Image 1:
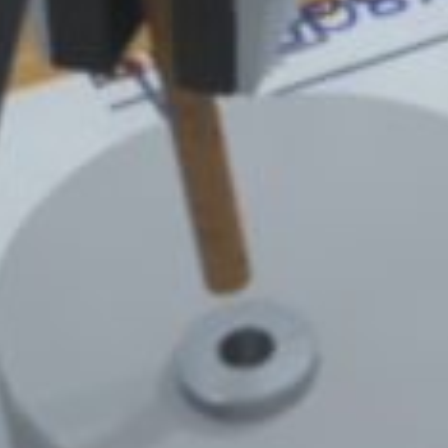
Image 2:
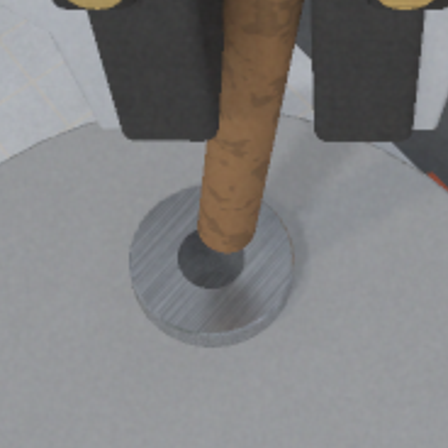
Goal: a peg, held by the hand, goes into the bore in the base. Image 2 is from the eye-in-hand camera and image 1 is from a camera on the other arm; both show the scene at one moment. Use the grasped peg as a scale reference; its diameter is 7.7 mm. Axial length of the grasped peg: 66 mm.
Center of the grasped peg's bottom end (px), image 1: (228, 279)
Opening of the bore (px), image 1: (246, 348)
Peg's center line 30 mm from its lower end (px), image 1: (197, 133)
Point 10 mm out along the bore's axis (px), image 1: (241, 304)
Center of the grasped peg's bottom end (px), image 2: (226, 226)
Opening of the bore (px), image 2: (211, 257)
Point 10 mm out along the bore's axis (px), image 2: (209, 228)
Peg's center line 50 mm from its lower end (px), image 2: (261, 12)
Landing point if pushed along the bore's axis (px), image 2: (228, 266)
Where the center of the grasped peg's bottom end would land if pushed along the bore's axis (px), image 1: (234, 340)

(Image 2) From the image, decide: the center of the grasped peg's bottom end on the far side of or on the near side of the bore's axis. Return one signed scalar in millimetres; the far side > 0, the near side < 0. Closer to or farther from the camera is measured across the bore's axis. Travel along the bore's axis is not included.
-2

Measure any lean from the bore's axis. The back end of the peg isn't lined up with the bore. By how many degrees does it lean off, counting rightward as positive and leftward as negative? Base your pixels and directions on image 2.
+5°

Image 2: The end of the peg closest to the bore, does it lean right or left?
It leans left.

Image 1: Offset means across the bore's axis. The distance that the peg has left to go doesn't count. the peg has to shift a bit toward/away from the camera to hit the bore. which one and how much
toward, 2 mm

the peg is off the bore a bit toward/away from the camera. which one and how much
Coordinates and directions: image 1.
away, 2 mm

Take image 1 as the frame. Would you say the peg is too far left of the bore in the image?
Yes

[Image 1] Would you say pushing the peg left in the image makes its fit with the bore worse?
Yes
